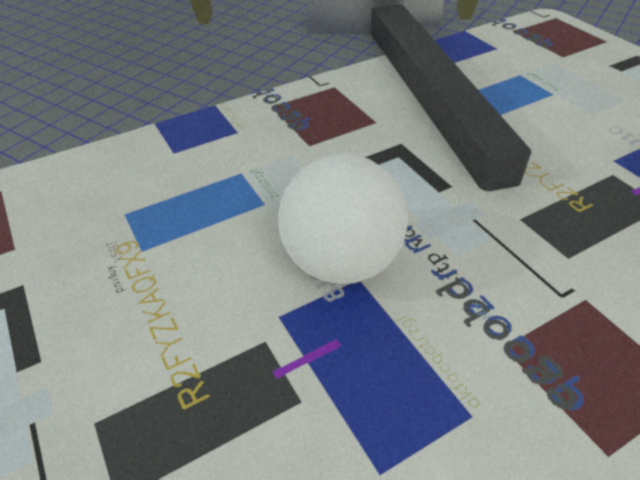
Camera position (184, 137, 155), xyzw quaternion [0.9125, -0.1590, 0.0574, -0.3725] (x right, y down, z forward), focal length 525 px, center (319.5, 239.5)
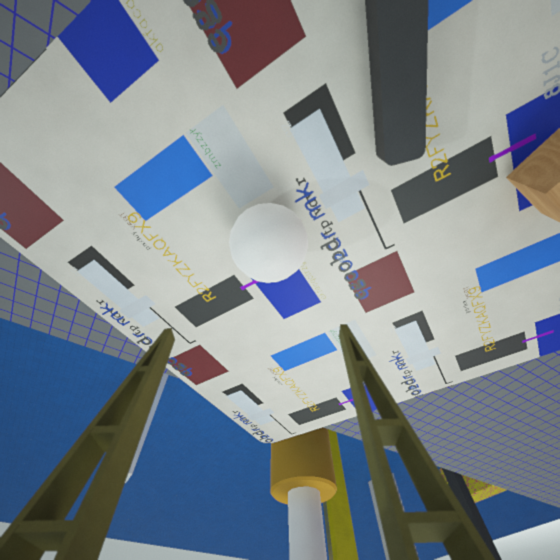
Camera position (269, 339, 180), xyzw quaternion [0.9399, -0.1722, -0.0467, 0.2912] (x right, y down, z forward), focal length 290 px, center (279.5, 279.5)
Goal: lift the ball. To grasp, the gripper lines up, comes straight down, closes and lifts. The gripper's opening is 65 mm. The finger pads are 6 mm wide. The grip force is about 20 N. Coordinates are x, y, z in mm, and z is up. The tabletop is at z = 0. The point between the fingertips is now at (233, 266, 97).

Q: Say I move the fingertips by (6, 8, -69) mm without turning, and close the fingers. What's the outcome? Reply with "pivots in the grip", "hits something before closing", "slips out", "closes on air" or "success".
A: success

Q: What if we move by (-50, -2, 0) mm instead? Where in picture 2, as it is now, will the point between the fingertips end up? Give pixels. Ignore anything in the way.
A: (151, 365)

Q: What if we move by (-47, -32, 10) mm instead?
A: (186, 422)
